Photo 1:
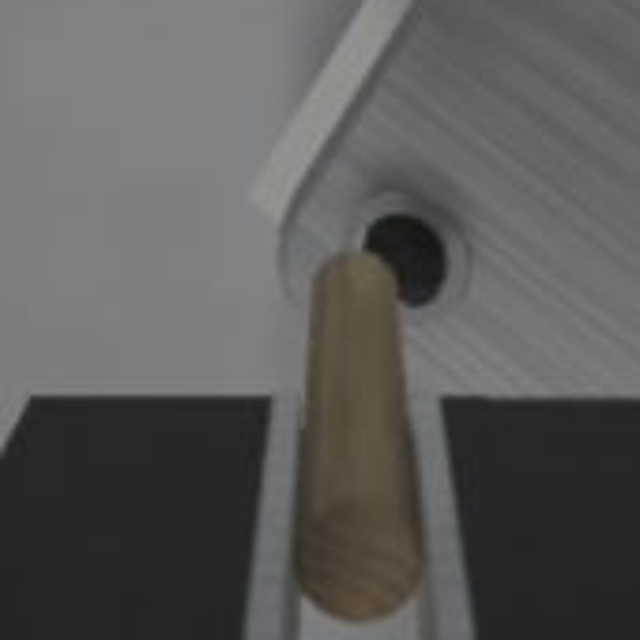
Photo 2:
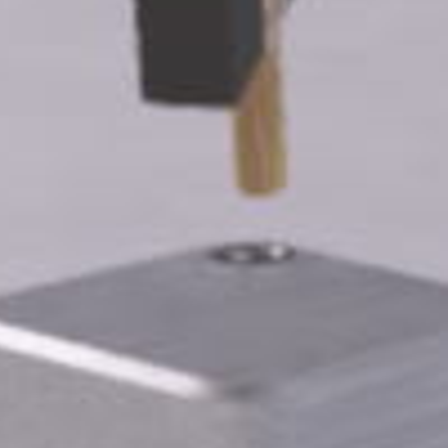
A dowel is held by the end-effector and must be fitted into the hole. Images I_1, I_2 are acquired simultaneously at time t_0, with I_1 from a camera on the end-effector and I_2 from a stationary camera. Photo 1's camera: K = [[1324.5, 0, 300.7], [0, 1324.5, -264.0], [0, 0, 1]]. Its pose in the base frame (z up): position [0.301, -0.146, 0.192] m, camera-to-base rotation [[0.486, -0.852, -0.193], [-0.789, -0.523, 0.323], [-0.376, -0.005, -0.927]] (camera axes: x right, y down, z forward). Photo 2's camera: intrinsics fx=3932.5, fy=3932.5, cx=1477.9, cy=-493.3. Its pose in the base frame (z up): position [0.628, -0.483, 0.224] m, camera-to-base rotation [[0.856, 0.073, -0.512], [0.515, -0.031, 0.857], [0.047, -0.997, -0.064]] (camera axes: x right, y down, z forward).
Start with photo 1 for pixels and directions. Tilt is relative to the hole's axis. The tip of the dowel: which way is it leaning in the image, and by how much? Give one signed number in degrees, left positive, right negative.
20°
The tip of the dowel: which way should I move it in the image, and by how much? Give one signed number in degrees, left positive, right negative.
-20°
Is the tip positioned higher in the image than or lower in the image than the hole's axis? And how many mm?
higher, 1 mm
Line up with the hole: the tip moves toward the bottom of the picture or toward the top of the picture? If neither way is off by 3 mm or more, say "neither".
neither
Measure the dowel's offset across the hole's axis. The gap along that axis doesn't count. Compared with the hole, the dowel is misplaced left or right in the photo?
Left
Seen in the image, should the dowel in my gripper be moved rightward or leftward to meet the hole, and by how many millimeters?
Rightward, 1 mm
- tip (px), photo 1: (354, 291)
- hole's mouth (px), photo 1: (402, 259)
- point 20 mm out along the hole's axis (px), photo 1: (309, 368)
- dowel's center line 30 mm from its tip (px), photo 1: (357, 518)
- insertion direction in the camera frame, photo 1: [0.38, 0.00, 0.93]
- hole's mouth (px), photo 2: (252, 254)
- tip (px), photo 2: (261, 184)
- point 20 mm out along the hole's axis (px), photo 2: (256, 98)
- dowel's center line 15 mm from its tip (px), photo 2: (255, 83)
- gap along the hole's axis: 9 mm
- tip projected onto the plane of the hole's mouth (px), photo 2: (259, 253)
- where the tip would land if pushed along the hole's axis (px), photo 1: (391, 249)
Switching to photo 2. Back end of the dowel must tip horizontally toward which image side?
Right
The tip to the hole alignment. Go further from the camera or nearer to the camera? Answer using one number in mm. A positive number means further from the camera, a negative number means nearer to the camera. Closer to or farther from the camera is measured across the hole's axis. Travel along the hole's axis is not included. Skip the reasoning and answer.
-1
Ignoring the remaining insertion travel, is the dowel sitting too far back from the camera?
Yes.
